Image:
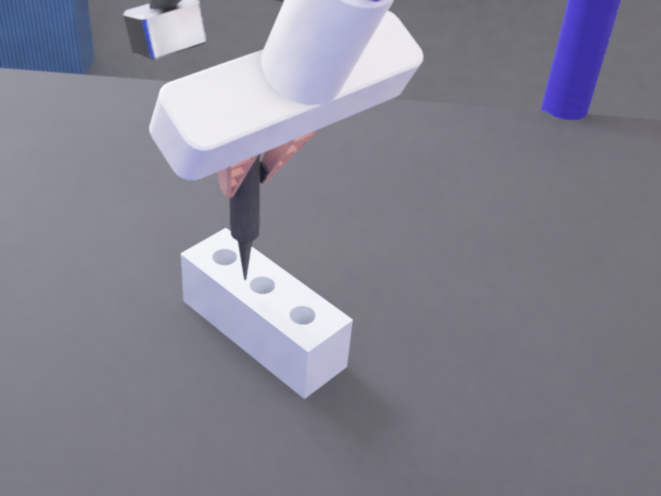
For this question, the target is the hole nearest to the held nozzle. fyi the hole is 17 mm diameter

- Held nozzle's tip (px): (245, 279)
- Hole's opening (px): (262, 285)
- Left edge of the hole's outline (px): (249, 285)
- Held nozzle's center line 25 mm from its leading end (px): (245, 250)
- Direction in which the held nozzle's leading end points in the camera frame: [-0.05, 0.74, 0.67]
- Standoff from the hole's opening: 9 mm
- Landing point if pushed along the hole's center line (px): (245, 290)
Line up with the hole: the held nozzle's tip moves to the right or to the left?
Right
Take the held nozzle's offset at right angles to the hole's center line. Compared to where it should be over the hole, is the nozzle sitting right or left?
left
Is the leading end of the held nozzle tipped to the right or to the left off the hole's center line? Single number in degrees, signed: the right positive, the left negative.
0.8
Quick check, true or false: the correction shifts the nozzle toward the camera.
False
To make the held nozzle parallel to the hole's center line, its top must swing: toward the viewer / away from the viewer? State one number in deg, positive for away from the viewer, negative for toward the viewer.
0.5
